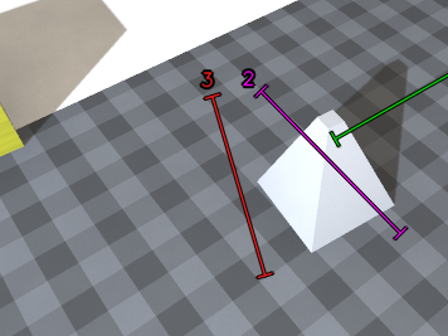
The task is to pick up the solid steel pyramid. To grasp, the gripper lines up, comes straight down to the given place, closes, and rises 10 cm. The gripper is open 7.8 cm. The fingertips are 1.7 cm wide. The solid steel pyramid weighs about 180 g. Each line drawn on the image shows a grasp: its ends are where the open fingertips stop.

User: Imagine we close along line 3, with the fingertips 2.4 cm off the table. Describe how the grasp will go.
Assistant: The fingers miss it, and close on air.
